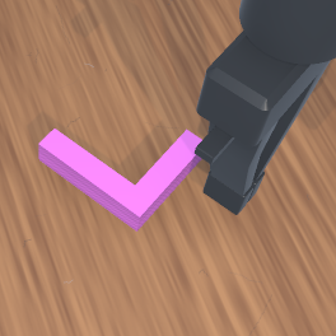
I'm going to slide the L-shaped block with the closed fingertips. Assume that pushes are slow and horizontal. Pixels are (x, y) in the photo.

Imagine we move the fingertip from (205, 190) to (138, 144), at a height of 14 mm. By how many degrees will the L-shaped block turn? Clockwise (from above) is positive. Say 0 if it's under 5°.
-30
